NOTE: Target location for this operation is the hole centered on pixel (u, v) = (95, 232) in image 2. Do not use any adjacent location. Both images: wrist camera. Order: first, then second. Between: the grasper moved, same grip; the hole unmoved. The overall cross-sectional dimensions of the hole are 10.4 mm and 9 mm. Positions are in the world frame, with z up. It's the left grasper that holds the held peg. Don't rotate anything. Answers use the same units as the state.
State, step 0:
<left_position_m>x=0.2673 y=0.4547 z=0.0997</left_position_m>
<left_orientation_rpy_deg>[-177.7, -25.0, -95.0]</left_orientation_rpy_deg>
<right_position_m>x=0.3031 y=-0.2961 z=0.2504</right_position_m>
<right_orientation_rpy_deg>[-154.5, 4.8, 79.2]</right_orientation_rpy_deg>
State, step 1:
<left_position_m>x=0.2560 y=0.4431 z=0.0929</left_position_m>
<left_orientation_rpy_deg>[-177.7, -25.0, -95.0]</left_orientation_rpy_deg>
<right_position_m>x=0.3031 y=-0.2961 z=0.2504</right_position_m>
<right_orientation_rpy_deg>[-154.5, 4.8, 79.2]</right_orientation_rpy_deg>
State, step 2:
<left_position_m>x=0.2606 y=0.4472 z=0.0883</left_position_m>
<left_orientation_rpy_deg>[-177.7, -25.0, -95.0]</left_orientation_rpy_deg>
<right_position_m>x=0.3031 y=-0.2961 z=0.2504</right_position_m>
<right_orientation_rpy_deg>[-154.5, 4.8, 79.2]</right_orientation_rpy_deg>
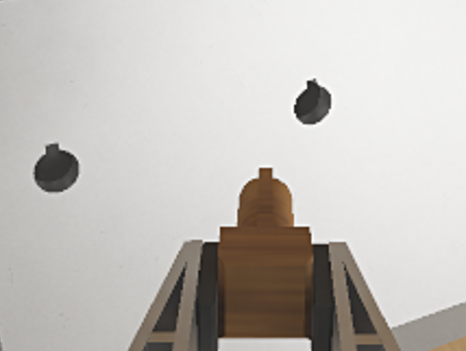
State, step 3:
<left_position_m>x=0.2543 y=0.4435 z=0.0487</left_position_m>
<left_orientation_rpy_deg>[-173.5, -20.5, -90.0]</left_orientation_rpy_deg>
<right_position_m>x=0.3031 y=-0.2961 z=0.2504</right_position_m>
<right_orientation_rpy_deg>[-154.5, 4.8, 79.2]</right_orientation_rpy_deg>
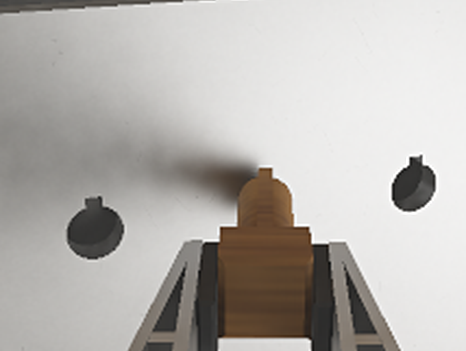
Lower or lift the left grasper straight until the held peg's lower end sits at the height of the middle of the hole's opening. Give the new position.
x=0.2543 y=0.4435 z=0.0471
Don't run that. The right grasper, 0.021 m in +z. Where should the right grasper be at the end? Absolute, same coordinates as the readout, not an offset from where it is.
x=0.3031 y=-0.2961 z=0.2714
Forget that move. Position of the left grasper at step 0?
x=0.2673 y=0.4547 z=0.0997
